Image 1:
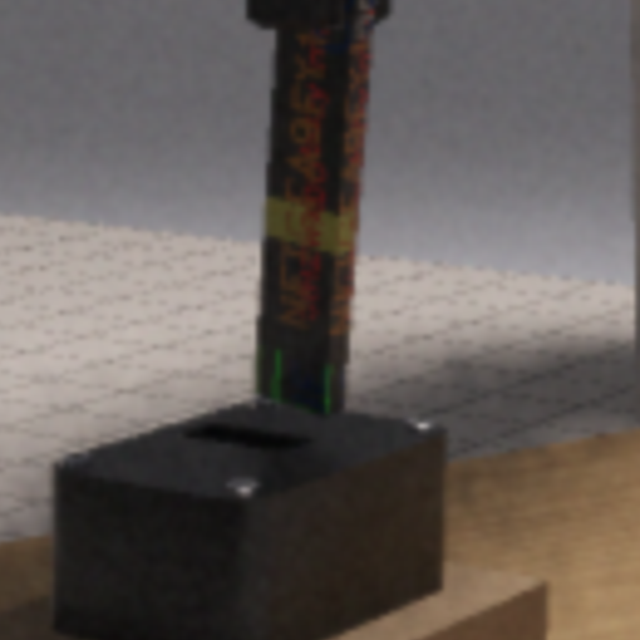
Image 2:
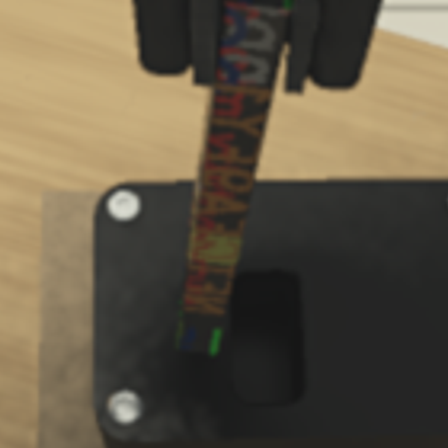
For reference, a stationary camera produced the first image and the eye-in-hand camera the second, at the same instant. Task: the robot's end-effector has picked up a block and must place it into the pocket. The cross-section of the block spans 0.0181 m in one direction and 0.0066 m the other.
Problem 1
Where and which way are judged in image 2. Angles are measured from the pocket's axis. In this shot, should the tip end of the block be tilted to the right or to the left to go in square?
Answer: It should be tilted to the right.

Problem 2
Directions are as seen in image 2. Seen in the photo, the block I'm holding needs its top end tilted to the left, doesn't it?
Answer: Yes

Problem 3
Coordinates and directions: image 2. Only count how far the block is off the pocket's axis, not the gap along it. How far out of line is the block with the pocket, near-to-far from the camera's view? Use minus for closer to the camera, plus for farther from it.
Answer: +2 mm

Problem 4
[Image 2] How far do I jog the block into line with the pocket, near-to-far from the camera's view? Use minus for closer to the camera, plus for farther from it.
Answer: -2 mm

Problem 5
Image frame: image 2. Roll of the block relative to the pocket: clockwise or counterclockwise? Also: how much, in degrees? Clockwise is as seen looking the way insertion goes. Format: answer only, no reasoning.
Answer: Clockwise, 6 degrees

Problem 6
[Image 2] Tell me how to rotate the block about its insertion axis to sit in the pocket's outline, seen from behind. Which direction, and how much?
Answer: Counterclockwise, 6 degrees

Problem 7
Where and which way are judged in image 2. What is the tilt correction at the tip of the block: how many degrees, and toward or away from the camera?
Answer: 7° away from the camera

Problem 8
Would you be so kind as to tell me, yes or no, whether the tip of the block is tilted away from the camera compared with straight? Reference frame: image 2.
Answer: No
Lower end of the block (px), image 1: [298, 403]
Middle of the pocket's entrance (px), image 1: [246, 436]
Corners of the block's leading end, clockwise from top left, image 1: [256, 394], [273, 389], [340, 411], [323, 416]
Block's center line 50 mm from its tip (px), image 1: [316, 145]
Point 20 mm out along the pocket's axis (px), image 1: [247, 331]
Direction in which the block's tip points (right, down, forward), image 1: [-0.05, 0.94, 0.33]
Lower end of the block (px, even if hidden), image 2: [200, 303]
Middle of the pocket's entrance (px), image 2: [267, 334]
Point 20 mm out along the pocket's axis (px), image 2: [278, 294]
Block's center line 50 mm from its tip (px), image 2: [230, 129]
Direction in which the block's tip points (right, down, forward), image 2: [-0.09, 0.39, 0.92]
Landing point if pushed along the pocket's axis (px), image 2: [200, 313]
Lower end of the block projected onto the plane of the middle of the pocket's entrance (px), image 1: [297, 428]

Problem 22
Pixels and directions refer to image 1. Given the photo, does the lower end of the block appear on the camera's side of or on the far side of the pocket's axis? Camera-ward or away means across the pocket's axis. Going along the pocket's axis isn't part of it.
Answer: Far side

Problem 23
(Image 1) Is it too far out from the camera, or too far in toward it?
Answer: Too far out from the camera, 7 mm.
